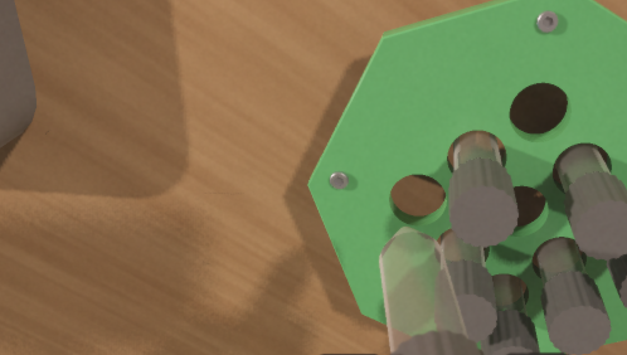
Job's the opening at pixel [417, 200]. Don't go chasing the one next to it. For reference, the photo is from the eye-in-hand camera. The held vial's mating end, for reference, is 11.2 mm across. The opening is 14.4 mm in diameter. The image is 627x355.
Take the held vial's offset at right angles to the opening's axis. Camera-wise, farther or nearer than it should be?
Nearer
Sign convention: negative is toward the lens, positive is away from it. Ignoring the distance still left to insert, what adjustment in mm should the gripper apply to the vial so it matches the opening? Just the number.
13
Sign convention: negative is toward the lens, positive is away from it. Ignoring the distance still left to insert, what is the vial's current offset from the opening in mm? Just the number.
-13
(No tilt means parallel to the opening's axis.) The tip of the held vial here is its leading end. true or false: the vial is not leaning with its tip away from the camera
false
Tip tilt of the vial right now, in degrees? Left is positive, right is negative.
+8°
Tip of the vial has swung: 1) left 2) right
1
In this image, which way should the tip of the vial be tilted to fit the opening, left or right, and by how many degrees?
Right, 8 degrees
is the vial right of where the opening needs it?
no
